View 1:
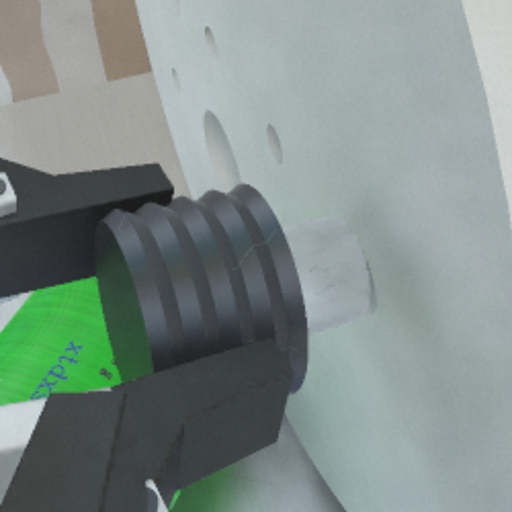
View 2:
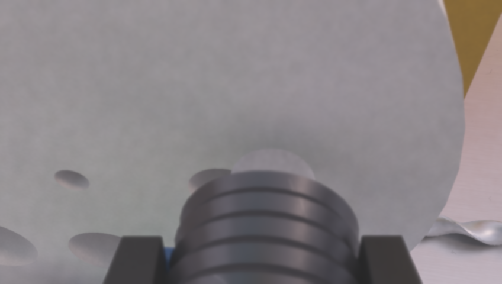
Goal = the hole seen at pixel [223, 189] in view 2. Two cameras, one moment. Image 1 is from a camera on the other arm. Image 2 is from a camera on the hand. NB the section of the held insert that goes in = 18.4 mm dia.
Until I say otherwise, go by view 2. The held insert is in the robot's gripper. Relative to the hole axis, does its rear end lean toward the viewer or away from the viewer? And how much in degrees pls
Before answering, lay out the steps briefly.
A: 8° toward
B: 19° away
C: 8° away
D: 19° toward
Tip at (272, 177)
20 mm back along its center line: (266, 253)
If it were straight, that would be at (266, 260)
The difference has a component of 6.8 px toward the viewer
At about 2.42 px/mm, that's 6.8 / 2.42 = 2.8 mm
Its rear end leans asin(2.8 / 20) = 8° that way, so its tip points away from the viewer
=> A

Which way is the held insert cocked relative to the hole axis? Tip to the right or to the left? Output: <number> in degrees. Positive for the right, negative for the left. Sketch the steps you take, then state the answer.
Tip at (272, 177)
20 mm back along its center line: (266, 253)
If it were straight, that would be at (266, 260)
The difference has a component of 0.9 px to the left
At about 5.18 px/mm, that's 0.9 / 5.18 = 0.2 mm
Its rear end leans asin(0.2 / 20) = 1° that way, so its tip points to the right
=> 1

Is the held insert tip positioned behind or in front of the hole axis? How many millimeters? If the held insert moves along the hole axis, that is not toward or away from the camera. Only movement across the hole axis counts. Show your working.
View 2: tip at (272, 177), hole at (223, 189)
View 1: tip at (345, 268), hole at (355, 271)
Let g be the gap along the axis, d the offset away from view 2's camera, and s the offset to the right in view 2
s ≈ 11.3 mm
In view 2 it looks -4.2 mm out along the axis: 0.83 g + 0.56 d - 0.03 s = -4.2
In view 1 it looks -0.9 mm across the axis (down is positive): 0.53 d + 0.85 s = -0.9
Solving: g = 8.7 mm, d = -19.8 mm
=> in front, 19.8 mm
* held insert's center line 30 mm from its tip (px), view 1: (176, 310)
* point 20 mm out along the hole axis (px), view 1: (259, 304)
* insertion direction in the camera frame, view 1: [0.91, -0.30, 0.29]
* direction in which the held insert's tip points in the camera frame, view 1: [0.90, -0.20, 0.39]
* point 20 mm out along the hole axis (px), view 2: (212, 259)
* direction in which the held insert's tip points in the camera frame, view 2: [0.08, -0.67, 0.73]
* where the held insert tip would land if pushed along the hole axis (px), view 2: (274, 147)
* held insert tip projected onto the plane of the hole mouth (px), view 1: (390, 252)

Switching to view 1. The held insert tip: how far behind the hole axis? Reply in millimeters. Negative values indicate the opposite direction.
-22.8

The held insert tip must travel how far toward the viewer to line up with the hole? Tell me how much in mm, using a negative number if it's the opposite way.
-22.8
